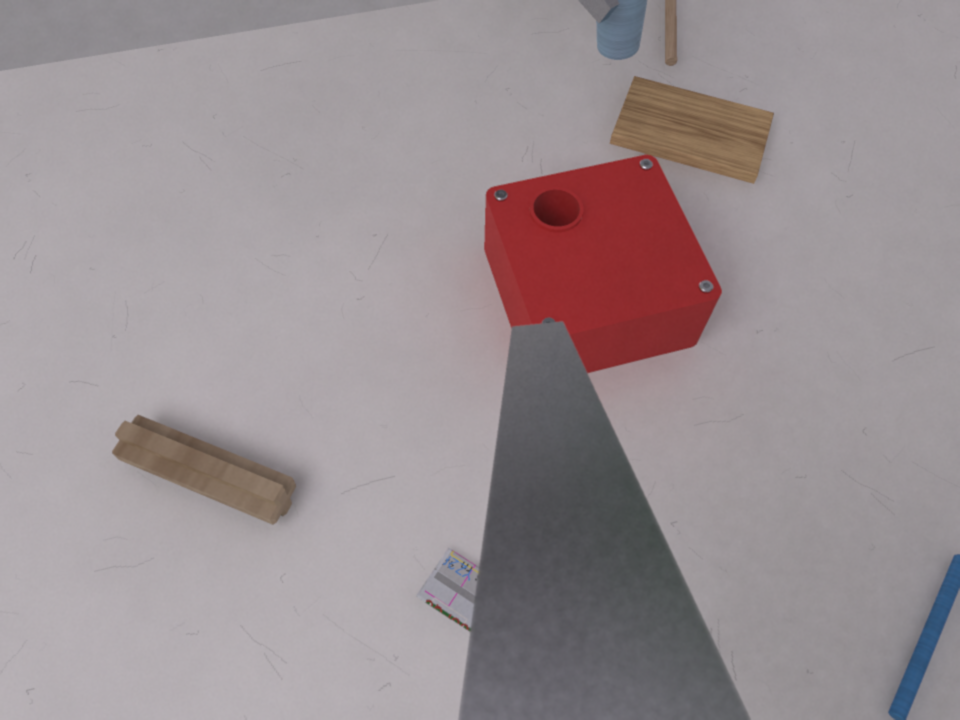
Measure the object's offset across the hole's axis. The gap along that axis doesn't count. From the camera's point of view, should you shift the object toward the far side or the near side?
The near side
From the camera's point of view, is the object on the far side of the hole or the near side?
The far side
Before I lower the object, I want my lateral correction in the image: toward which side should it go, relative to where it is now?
The left.
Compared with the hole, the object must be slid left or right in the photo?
Left
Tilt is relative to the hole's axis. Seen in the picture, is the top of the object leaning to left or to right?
left
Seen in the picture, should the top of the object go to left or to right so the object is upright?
right
